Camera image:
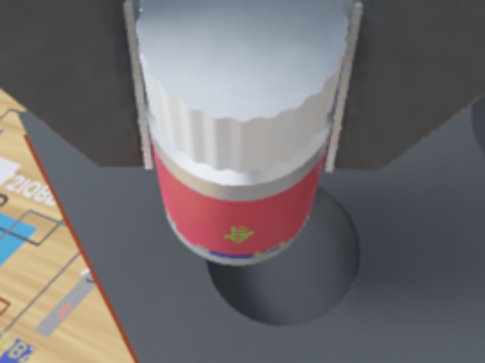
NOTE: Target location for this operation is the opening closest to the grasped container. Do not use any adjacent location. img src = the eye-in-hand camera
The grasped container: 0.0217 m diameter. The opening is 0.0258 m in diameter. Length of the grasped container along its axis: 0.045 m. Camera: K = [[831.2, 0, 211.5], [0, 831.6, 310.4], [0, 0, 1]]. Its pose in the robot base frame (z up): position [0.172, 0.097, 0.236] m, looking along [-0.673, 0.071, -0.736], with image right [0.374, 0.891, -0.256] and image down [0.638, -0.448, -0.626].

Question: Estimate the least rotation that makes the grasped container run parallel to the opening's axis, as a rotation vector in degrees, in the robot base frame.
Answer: [1, 3, -1]

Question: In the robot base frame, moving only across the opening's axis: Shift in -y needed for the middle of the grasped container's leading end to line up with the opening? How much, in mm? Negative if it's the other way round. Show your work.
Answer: Move right ≈ 8.0 mm, along [0.48, 0.82, -0.30]
Move away from the camera ≈ -2.5 mm, along [-0.70, 0.57, 0.43]
y: 8.0 × 0.82 + -2.5 × 0.57 = 5.1 mm
Final answer: -5.1

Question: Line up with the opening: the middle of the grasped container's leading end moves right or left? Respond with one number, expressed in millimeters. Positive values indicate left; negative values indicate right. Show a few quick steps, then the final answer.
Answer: Leading end at (237, 199), opening at (282, 250)
Gap along the axis ≈ 15.7 mm
Pushed straight in, it lands at (236, 230)
Its miss has a component of 48.0 px left
Scale that way ≈ 5.98 px/mm
Offset = 48.0 / 5.98 = 8.0 mm
Final answer: -8.0

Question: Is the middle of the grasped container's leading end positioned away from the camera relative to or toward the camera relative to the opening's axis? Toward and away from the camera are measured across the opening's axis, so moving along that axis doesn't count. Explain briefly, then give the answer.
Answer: Leading end at (237, 199), opening at (282, 250)
Gap along the axis ≈ 15.7 mm
Pushed straight in, it lands at (236, 230)
Its miss has a component of 14.1 px away from the camera
Scale that way ≈ 5.76 px/mm
Offset = 14.1 / 5.76 = 2.4 mm
Final answer: Away

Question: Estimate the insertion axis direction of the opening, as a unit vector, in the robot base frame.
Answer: [-0.53, 0.00, -0.85]

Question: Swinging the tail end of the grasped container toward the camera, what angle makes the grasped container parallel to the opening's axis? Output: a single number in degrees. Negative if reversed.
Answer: +3

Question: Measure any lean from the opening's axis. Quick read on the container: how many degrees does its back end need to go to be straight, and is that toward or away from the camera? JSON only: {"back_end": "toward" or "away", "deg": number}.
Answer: {"back_end": "toward", "deg": 3}
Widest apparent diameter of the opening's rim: 155 px
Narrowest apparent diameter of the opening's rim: 148 px
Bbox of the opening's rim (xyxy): [205, 177, 359, 326]
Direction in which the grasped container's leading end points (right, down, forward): [0.02, 0.25, 0.97]
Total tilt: 3°
